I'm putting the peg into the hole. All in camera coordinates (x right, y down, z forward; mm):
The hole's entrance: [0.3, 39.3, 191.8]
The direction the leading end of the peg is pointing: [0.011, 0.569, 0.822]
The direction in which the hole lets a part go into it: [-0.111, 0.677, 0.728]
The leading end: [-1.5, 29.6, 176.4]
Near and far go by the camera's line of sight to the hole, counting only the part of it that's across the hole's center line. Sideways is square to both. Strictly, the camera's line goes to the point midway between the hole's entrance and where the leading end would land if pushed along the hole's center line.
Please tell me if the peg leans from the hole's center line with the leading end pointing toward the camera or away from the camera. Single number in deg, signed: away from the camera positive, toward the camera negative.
9
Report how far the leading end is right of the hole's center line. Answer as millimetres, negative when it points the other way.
-3.1
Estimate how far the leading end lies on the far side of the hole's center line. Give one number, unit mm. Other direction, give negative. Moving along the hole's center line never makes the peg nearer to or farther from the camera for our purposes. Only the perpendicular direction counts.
-3.9
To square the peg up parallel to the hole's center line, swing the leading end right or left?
left
